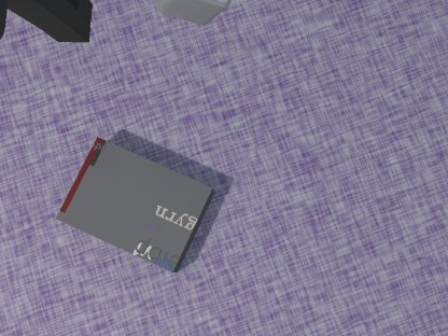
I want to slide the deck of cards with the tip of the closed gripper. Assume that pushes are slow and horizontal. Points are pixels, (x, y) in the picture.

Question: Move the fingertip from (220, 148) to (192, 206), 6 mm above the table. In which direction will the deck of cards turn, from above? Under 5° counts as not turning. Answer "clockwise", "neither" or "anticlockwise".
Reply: clockwise
